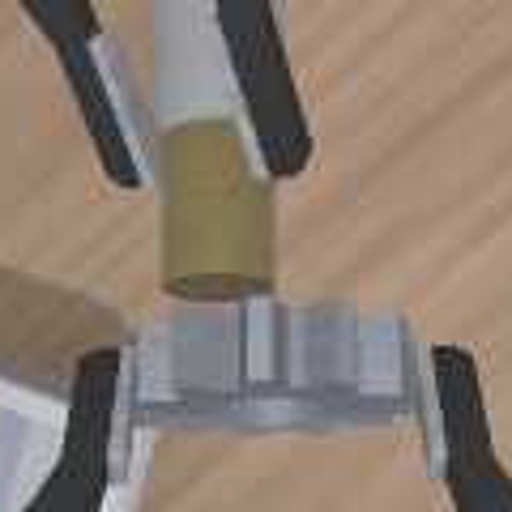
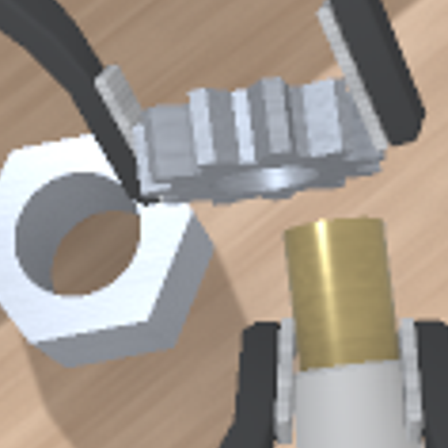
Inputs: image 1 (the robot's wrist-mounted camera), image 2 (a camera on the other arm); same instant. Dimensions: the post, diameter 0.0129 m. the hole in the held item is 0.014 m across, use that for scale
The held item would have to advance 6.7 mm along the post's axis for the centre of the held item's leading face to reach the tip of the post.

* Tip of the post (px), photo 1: [219, 288]
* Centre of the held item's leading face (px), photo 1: [274, 335]
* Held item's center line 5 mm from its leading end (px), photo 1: [275, 380]
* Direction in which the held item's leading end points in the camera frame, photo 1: [-0.01, -0.98, 0.21]
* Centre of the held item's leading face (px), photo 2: [264, 180]
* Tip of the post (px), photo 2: [333, 228]
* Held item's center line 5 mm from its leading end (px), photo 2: [259, 140]
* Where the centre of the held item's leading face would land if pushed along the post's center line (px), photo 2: [270, 233]
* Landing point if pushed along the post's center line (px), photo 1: [274, 276]
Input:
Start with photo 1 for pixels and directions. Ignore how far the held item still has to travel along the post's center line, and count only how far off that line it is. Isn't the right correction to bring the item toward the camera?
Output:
No
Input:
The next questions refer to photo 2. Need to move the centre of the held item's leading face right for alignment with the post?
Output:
Yes
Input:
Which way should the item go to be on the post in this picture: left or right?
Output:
right
